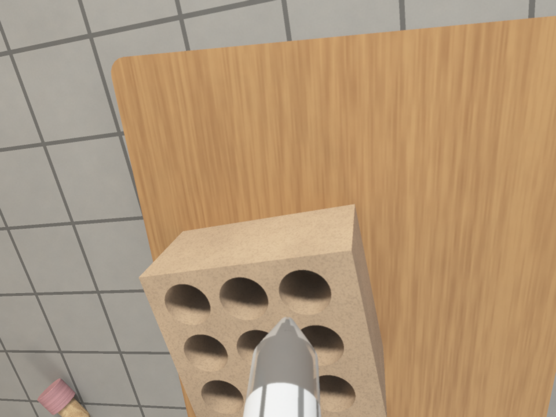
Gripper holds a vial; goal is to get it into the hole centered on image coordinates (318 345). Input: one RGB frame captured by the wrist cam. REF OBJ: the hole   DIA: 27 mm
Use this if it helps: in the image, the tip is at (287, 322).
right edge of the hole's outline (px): (343, 352)
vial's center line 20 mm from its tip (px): (285, 357)
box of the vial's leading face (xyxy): [279, 317, 294, 328]
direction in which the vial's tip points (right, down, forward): [0.05, -0.38, 0.92]
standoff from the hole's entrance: 37 mm
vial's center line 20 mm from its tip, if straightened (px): (277, 356)
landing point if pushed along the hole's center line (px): (300, 276)
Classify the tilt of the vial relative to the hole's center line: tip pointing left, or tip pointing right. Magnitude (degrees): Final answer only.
8° left
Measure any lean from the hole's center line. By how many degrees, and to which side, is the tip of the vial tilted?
8° to the left
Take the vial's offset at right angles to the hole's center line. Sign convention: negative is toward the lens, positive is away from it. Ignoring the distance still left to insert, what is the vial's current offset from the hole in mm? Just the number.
-40
